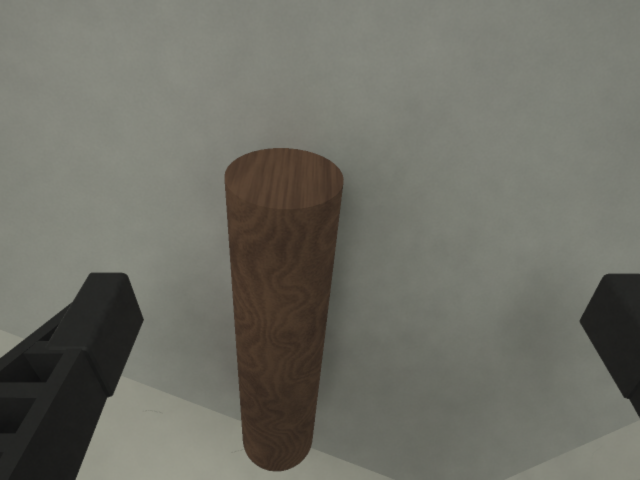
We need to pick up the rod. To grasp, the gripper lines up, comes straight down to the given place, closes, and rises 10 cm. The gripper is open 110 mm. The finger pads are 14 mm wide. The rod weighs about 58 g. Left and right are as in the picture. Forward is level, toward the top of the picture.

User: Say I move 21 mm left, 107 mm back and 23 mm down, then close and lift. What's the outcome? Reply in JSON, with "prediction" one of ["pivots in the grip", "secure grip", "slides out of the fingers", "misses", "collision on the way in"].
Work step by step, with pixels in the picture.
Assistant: Open fingertips: [166, 433] and [422, 434]
Their height above the table: 17 mm
Way in: clear.
The fingers overlap it by 13 mm from their tips.
Width at the pads: 29 mm
Once gripped, the pads press on it about 10° from head-on.
Weight: about 58 g
Center of mass: [280, 339], 62 mm horizontally from the middle of where it's gripped
The pads can hold that.
Answer: {"prediction": "secure grip"}
